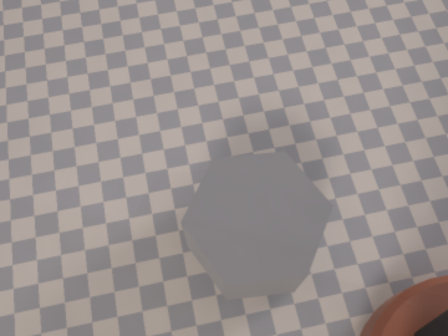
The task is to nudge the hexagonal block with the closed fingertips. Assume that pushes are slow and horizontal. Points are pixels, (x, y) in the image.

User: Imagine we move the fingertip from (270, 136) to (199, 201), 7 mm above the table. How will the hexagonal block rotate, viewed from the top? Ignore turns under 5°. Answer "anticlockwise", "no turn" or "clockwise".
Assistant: anticlockwise
